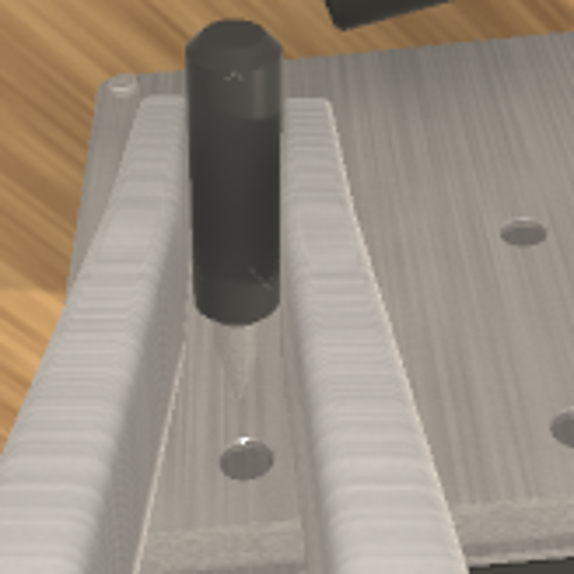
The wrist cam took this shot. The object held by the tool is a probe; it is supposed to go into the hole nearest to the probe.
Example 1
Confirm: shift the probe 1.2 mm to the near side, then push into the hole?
No. Swing the probe's back end 6° left, pivoting on its tip. Then make that move, and guide it straight in.
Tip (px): (238, 396)
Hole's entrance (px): (246, 458)
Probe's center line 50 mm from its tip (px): (234, 71)
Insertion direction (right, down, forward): [0.09, 0.81, 0.57]
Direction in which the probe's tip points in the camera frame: [-0.02, 0.83, 0.56]
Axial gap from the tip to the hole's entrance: 10.6 mm
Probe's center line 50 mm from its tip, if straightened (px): (188, 77)
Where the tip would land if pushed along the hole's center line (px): (247, 452)
